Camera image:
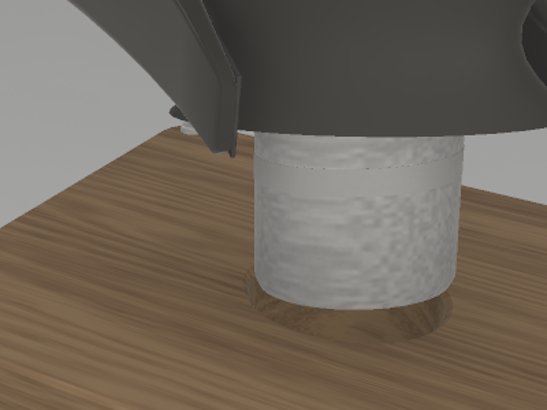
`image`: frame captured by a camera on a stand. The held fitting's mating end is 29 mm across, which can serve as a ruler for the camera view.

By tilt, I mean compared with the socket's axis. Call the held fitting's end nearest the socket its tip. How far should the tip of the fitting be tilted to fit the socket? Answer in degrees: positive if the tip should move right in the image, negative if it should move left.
-7.6°
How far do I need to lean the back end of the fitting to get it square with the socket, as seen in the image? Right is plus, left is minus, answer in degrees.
7.6°
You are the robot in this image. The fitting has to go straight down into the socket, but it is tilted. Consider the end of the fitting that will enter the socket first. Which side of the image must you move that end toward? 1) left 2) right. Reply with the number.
1
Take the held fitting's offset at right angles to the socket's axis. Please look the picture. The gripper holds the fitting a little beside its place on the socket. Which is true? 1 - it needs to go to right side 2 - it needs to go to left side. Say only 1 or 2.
2
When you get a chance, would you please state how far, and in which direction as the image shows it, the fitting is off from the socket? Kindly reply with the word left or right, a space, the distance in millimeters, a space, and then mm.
right 0.7 mm
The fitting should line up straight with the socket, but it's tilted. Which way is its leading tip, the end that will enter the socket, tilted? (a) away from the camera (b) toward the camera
b
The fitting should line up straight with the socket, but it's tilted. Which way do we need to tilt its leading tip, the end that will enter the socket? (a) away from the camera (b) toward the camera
a
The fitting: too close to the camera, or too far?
Too close
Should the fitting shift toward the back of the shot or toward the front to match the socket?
Toward the back
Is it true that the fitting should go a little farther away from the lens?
Yes
